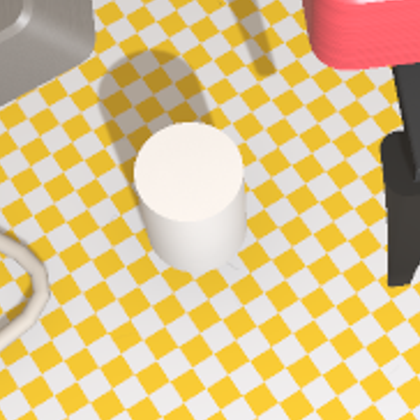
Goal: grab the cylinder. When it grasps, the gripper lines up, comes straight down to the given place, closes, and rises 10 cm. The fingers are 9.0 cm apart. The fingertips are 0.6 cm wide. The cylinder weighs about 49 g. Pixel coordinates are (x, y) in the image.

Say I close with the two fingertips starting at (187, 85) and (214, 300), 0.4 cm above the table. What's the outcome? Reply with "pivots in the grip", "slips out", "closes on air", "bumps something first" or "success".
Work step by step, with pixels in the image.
Way in: clear.
The fingers overlap it by 4.4 cm from their tips.
Width at the pads: 3.7 cm
Once gripped, the pads press on it head-on.
Weight: about 49 g
Center of mass: (193, 199), 0.3 cm horizontally from the middle of where it's gripped
The pads can hold that.
Answer: success
